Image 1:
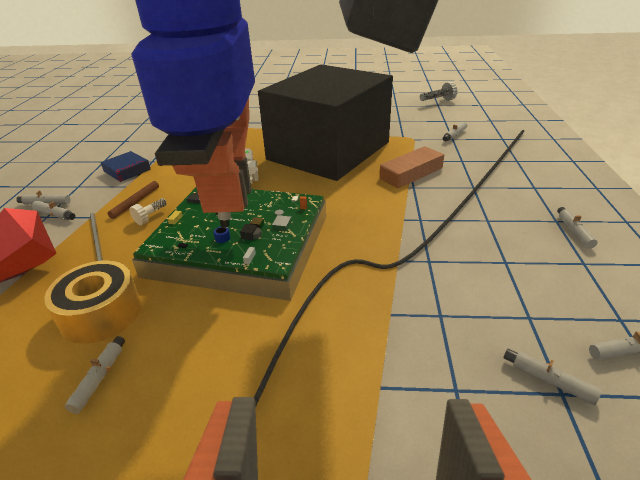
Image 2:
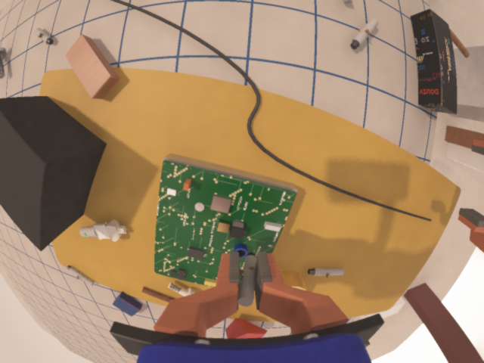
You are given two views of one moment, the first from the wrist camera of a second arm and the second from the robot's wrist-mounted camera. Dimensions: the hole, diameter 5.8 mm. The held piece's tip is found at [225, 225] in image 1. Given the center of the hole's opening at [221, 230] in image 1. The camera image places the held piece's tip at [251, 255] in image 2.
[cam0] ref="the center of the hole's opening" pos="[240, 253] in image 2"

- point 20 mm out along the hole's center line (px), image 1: [214, 200]
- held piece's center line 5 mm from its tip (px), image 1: [224, 217]
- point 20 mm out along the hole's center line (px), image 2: [241, 275]
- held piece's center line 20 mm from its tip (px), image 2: [248, 276]
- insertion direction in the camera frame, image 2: [-0.01, -0.33, 0.94]
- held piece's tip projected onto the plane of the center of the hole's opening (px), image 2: [250, 248]
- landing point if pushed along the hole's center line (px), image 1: [227, 236]

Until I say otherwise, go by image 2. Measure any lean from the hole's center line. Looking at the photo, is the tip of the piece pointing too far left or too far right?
It's pointing too far right.

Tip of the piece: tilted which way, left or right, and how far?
8° to the right

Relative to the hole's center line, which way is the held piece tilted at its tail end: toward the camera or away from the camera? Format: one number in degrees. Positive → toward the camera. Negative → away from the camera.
6

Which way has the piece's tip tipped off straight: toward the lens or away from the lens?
Away from the lens, by 6°.

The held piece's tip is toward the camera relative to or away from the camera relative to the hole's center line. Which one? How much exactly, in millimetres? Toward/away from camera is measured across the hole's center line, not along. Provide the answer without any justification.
3.9 mm toward

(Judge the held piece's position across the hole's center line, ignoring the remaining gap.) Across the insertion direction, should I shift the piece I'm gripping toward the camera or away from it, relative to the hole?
I should shift it away from the camera.

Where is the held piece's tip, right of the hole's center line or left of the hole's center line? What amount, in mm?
6.5 mm right

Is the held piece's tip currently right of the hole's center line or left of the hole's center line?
right
